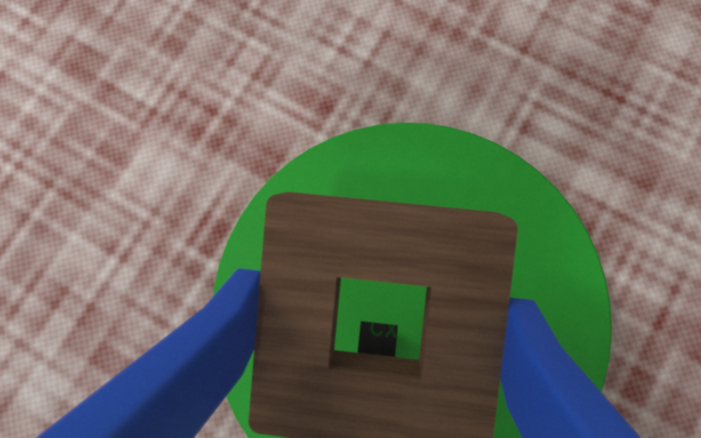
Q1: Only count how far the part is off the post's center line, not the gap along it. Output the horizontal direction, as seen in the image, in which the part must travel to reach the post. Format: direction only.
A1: left
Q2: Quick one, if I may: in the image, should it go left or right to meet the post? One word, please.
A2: left
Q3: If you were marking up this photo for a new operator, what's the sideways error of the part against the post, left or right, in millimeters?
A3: Right, 0.7 mm
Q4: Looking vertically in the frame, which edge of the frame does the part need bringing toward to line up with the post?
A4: The bottom edge
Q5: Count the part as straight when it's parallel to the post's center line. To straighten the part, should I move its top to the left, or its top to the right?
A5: Top to the right
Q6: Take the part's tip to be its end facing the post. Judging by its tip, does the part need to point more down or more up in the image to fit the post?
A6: down
